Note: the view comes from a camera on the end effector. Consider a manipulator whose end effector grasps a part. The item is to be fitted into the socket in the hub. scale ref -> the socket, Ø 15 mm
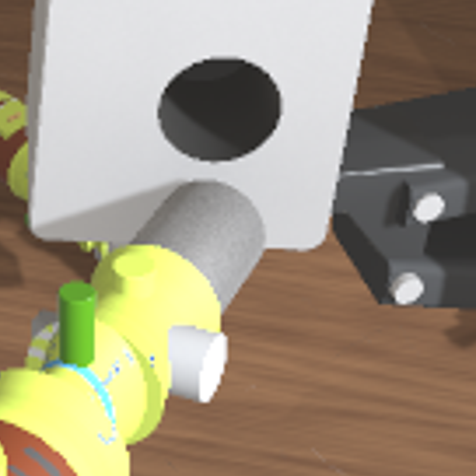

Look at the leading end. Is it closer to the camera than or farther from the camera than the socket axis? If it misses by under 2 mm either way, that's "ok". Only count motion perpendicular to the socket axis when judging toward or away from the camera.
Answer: farther
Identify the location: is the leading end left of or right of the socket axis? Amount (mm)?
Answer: left, 3.2 mm
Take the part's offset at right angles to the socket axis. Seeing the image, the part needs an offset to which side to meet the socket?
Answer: The right
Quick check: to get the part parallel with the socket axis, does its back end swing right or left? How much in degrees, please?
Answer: right, 26°
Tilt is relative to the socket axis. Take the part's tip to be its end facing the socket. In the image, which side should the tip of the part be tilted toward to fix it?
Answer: Left
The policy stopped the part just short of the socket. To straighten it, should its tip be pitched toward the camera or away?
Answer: Its tip should be pitched toward the camera.
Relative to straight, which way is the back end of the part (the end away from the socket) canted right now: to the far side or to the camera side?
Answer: Camera side
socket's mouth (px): [220, 110]
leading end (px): [215, 226]
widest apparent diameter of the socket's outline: 124 px
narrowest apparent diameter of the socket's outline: 103 px
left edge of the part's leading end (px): [167, 225]
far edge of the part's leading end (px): [219, 271]
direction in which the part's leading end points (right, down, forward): [0.41, -0.38, 0.83]
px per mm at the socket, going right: 8.3
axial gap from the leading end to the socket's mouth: 3.2 mm
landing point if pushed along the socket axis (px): [212, 211]
